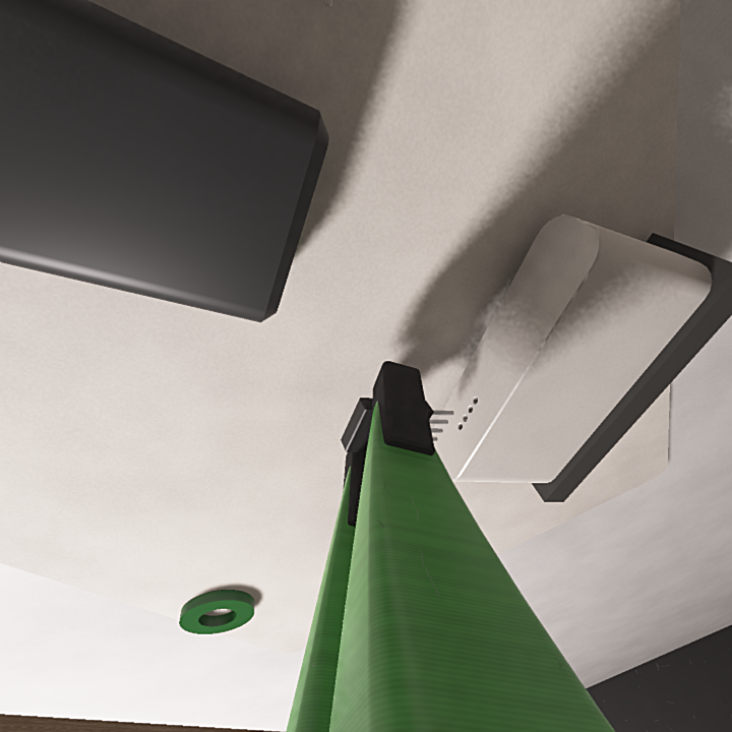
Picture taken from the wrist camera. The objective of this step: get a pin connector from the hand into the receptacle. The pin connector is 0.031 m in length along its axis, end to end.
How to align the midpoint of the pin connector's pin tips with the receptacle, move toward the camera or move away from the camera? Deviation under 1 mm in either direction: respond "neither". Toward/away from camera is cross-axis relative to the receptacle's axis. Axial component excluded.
Toward

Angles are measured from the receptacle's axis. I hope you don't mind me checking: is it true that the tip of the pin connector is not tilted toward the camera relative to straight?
Yes

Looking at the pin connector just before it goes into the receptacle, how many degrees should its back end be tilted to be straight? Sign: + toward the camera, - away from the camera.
-9°

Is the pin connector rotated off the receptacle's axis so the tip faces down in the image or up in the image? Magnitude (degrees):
Up, 3°

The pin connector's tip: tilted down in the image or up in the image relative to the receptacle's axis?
Up

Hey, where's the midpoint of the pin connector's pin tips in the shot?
(444, 426)

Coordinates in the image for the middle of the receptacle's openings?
(467, 413)

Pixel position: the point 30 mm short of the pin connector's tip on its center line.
(354, 425)

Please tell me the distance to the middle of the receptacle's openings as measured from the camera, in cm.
11.9 cm

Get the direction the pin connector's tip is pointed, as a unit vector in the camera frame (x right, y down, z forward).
[0.86, 0.09, 0.50]

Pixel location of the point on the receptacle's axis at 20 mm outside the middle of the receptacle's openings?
(408, 408)

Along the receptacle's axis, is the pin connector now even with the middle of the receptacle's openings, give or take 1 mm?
No

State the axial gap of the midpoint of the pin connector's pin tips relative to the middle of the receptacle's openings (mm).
7.0 mm

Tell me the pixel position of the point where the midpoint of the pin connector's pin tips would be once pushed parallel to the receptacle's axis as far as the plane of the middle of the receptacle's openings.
(463, 427)
